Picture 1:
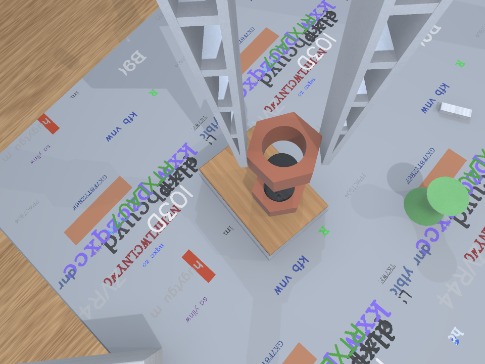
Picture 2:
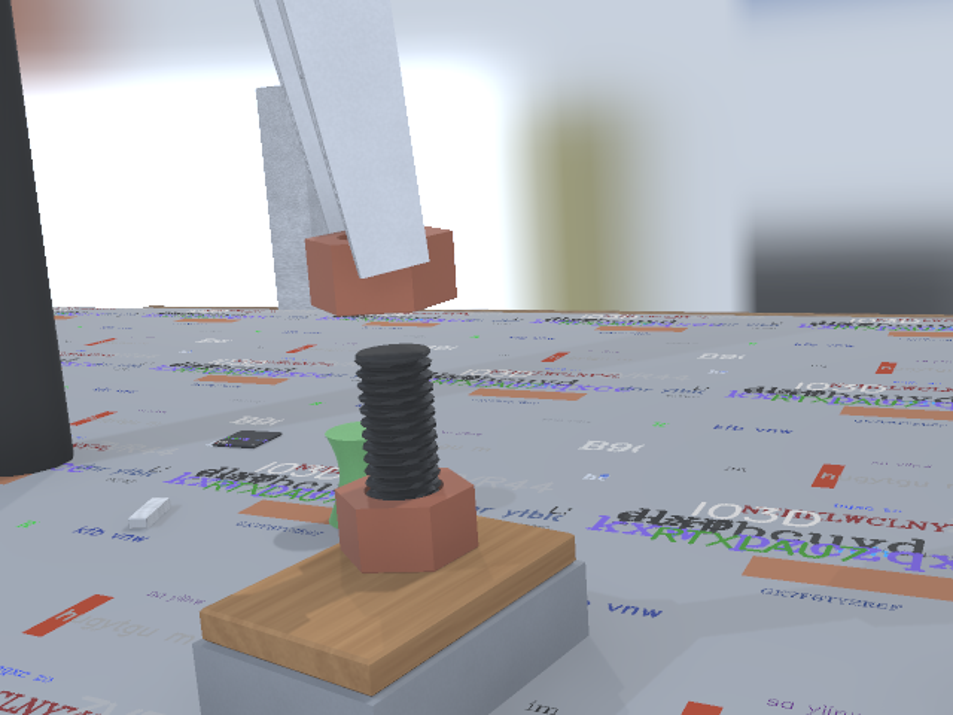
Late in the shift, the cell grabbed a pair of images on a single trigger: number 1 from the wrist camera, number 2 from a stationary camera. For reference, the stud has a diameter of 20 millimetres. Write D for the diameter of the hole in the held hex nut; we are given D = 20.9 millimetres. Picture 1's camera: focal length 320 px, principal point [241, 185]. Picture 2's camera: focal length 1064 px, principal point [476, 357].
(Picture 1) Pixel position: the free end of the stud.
[281, 168]

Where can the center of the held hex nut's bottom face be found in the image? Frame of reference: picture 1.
[283, 159]

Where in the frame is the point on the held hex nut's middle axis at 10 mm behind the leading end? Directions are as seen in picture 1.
[283, 151]

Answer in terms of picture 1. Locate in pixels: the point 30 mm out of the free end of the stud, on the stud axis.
[285, 148]

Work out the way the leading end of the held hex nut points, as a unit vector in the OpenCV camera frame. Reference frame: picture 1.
[0.10, 0.28, 0.96]

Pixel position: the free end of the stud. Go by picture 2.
[392, 350]

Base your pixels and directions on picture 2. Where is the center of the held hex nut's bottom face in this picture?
[384, 302]

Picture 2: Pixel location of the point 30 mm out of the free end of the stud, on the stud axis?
[382, 231]

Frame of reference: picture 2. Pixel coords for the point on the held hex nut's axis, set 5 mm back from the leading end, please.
[382, 282]

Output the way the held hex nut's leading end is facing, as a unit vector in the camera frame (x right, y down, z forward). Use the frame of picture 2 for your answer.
[0.06, 0.97, 0.23]

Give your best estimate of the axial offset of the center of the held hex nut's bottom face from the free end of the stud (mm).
12.5

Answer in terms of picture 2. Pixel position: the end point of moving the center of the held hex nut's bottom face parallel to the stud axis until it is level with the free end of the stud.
[388, 350]

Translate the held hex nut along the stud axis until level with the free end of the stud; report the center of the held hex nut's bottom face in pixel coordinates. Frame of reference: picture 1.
[281, 166]

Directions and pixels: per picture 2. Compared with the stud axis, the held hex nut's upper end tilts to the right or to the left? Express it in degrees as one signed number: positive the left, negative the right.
0

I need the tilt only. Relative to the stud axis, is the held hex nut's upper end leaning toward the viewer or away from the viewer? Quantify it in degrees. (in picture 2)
2° toward

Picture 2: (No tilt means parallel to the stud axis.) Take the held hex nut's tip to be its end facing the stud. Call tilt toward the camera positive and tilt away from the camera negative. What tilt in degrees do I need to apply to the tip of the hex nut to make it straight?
+2°

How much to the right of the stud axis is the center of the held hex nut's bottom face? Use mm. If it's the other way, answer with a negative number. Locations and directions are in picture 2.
-1.1

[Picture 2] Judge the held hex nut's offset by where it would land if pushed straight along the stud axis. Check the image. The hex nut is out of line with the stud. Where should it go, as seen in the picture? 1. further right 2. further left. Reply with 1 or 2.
1

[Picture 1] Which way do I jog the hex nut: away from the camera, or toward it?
toward

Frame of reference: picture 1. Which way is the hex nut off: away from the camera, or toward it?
away

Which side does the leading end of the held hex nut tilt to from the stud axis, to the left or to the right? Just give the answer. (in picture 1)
right

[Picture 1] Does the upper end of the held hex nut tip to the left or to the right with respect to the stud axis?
left
